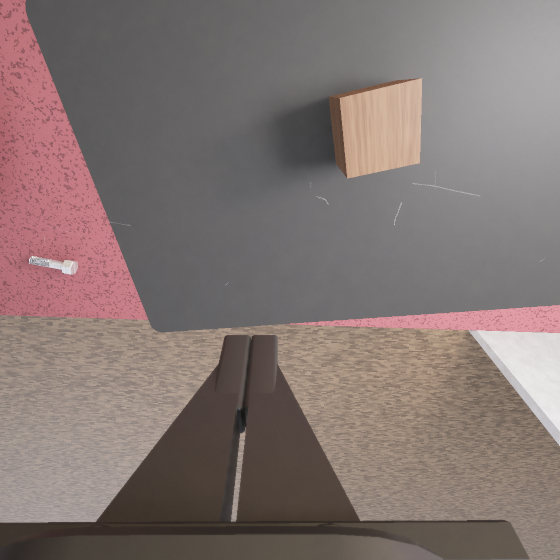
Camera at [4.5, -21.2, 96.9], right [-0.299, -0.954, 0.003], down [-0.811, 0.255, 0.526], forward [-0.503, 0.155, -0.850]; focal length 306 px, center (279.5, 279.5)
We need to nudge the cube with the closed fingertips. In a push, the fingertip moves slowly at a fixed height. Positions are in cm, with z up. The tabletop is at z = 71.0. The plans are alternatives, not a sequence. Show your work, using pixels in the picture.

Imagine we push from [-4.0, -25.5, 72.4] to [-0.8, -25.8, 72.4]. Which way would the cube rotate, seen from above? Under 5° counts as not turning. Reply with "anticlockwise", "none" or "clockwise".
Center of mass: [371, 128]
Path: [362, 192] to [359, 150]
Looking along the push, its line passes 0.7 cm left of the center of mass.
Pushing on the left turns it clockwise.
Answer: clockwise

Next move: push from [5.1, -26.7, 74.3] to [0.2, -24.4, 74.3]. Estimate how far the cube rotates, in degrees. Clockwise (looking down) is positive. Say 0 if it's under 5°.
Center of mass: [371, 128]
Path: [365, 47] to [343, 144]
Looking along the push, its line passes 1.9 cm right of the center of mass.
Pushing on the right turns it counterclockwise.
Answer: -33

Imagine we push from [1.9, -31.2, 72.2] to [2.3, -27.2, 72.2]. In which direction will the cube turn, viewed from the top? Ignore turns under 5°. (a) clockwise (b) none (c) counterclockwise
Center of mass: [371, 128]
Path: [431, 82] to [372, 96]
Looking along the push, its line passes 1.8 cm right of the center of mass.
Pushing on the right turns it counterclockwise.
Answer: c
